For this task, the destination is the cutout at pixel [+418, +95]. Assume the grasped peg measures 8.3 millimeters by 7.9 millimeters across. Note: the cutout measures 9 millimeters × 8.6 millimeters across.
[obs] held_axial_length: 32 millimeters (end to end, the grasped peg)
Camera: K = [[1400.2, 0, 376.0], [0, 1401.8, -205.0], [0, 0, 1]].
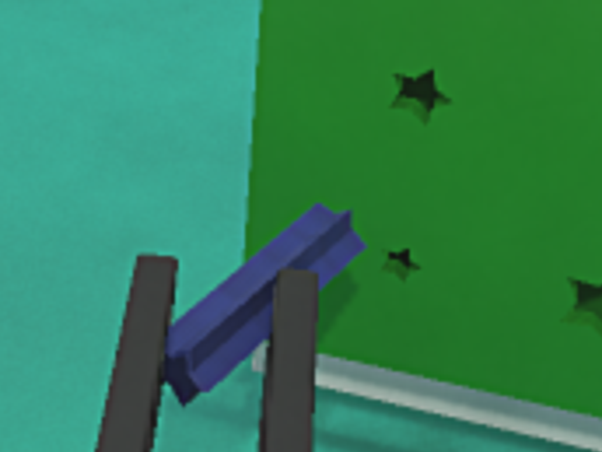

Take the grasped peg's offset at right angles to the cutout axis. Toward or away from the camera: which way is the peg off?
Away from the camera

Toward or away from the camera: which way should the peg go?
Toward the camera

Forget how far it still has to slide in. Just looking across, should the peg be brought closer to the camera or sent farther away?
closer

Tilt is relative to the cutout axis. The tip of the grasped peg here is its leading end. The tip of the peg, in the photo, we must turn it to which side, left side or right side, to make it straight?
left

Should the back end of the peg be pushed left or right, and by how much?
Right, 20°

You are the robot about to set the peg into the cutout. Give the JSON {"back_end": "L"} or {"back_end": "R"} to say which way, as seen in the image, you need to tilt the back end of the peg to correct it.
{"back_end": "R"}

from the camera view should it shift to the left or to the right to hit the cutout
to the right

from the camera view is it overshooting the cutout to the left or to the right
to the left

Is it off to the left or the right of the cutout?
left
